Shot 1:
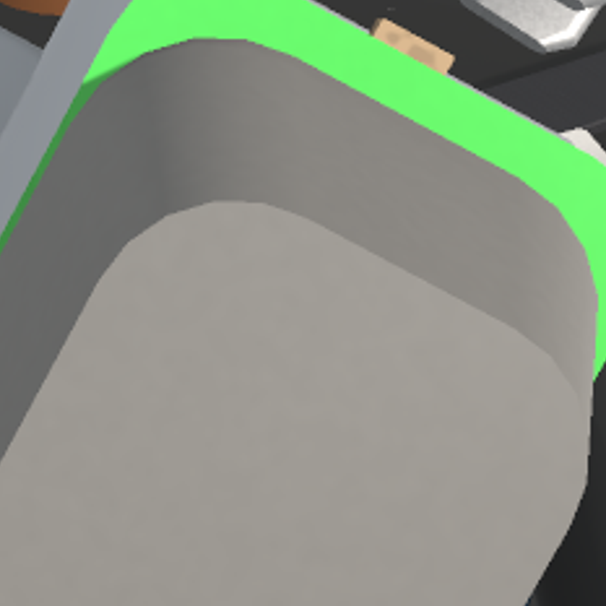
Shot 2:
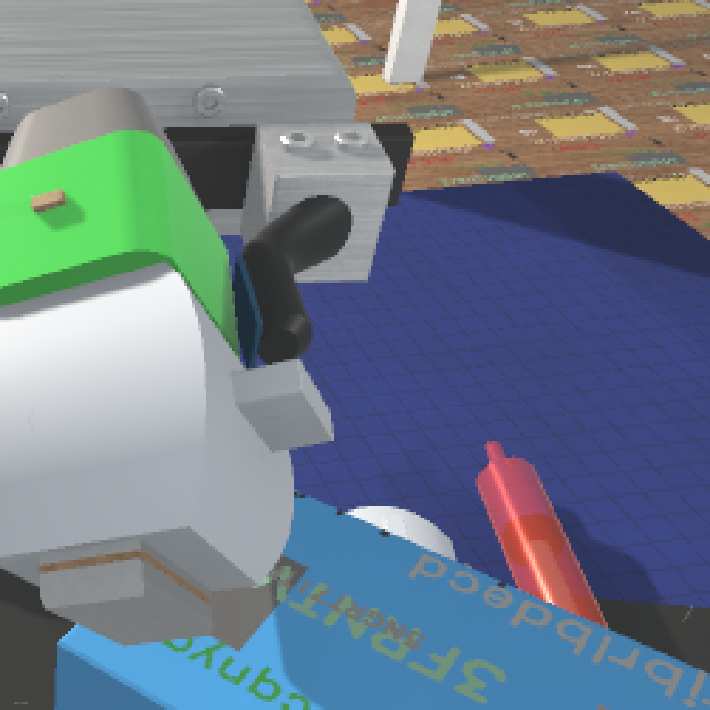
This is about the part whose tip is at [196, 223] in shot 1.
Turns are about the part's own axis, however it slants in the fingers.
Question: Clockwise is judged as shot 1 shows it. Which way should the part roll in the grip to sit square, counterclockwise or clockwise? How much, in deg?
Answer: counterclockwise, 26°
